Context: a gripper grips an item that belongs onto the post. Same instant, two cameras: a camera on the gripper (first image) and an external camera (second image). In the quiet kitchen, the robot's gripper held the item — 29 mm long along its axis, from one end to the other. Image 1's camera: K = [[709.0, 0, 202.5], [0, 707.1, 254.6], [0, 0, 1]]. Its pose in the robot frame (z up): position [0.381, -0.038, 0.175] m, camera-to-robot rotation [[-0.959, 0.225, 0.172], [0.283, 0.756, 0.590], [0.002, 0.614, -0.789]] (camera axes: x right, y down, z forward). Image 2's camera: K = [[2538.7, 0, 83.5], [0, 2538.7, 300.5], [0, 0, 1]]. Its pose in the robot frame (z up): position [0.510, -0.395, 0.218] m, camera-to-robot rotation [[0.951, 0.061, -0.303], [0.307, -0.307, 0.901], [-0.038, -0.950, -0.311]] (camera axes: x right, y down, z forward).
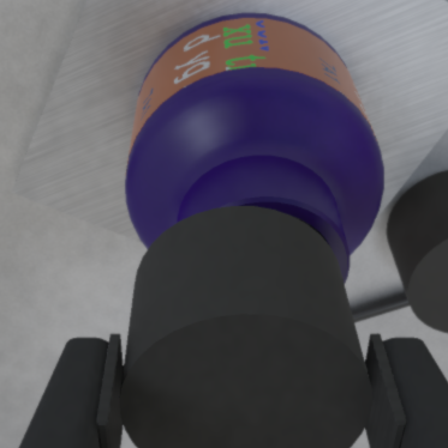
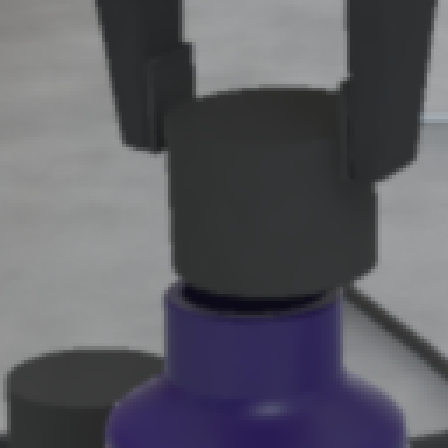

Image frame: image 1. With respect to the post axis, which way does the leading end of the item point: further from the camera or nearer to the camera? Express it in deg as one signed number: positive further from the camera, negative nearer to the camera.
2
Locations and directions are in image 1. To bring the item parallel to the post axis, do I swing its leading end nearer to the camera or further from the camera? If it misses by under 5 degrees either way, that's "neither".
neither
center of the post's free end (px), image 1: [262, 271]
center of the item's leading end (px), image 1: [238, 293]
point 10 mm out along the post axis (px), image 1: [266, 306]
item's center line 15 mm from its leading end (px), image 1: [241, 348]
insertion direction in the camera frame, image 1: [0.00, -0.61, 0.79]
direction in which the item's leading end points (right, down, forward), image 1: [0.00, -0.58, 0.81]
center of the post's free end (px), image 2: [253, 291]
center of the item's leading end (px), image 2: [275, 262]
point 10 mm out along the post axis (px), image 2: [252, 240]
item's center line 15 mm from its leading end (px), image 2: [272, 185]
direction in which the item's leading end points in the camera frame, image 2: [0.06, 0.94, 0.34]
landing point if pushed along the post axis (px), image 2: [275, 295]
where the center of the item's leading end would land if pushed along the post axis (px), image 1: [236, 271]
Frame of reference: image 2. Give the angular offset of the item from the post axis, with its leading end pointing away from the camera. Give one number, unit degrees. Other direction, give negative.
2
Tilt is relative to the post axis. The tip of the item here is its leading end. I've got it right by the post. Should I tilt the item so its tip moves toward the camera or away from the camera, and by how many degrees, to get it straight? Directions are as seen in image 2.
Tip toward the camera, 2°
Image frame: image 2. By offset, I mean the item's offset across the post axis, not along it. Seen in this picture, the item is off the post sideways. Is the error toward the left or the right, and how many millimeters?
Toward the right, 4.2 mm
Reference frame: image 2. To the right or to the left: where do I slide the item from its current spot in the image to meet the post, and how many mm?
To the left, 4.2 mm
